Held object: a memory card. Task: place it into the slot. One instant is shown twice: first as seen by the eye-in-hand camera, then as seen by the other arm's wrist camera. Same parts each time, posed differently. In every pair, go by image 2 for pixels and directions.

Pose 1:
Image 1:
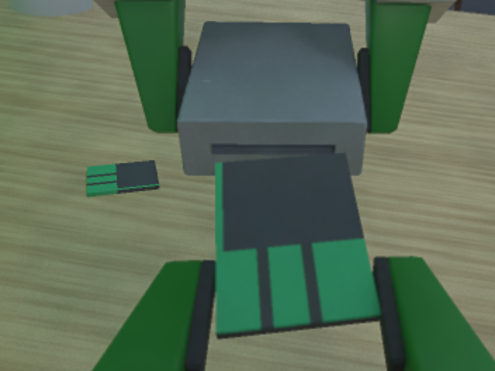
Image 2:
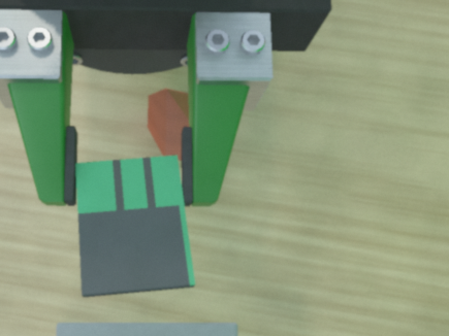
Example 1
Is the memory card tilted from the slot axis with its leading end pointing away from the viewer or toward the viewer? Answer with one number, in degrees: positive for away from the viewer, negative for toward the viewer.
-8.7

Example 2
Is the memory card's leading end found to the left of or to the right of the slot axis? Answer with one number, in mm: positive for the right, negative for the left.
-2

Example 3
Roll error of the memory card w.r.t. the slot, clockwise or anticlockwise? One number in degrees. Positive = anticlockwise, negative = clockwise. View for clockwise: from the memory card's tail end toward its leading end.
1.0

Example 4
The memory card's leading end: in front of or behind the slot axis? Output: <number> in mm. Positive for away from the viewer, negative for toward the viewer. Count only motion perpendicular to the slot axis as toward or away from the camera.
-3

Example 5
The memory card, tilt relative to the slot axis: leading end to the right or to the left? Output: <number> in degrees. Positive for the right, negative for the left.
5.5

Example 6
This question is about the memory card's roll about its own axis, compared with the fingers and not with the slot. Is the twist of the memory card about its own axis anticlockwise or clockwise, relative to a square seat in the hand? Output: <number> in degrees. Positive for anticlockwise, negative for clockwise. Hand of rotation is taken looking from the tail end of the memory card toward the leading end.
-0.4

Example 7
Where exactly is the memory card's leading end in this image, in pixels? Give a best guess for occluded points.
[138, 291]

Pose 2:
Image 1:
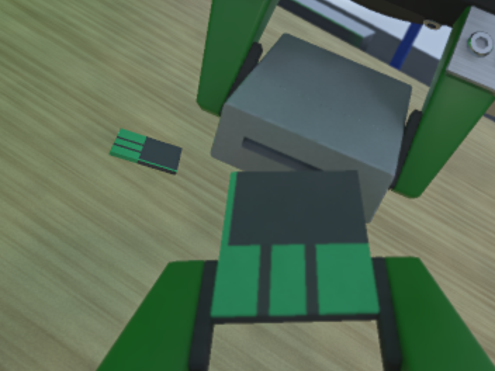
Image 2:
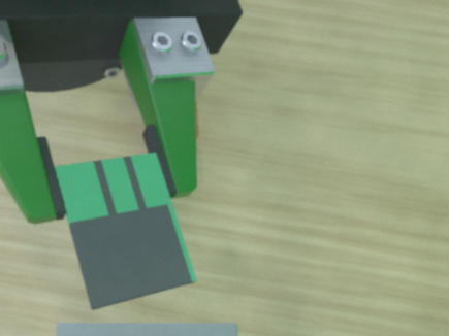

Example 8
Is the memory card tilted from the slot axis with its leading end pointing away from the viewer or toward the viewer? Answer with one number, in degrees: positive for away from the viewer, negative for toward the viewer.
-0.3

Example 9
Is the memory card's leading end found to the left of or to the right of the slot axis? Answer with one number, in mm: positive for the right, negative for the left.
0

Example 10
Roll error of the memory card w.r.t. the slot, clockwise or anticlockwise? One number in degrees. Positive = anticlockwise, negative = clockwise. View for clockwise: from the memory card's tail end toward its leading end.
17.6

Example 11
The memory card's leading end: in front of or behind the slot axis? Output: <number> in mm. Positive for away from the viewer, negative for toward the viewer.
-2

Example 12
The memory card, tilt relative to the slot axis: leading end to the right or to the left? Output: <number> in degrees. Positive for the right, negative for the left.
16.6

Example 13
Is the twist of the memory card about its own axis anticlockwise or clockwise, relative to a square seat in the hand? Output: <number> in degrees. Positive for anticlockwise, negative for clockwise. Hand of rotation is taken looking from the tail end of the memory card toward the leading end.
0.0

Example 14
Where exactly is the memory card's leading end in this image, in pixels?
[146, 295]
